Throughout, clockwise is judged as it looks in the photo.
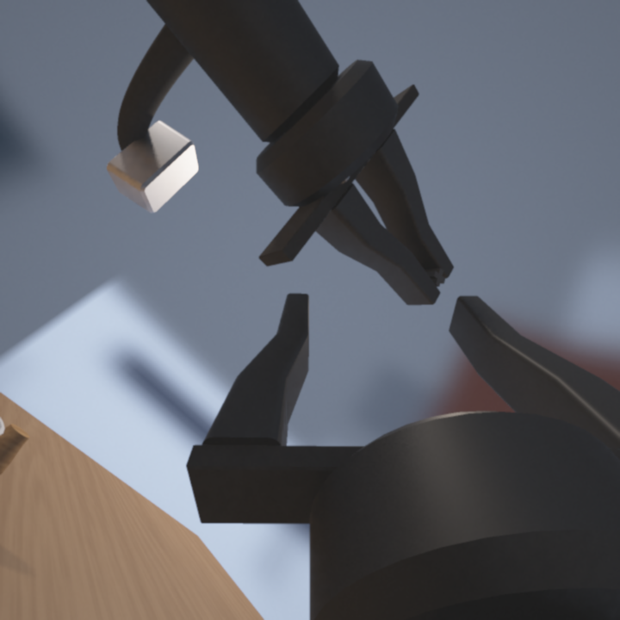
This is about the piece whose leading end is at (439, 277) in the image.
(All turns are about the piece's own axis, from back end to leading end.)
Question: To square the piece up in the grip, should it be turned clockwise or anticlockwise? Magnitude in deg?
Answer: clockwise, 17°
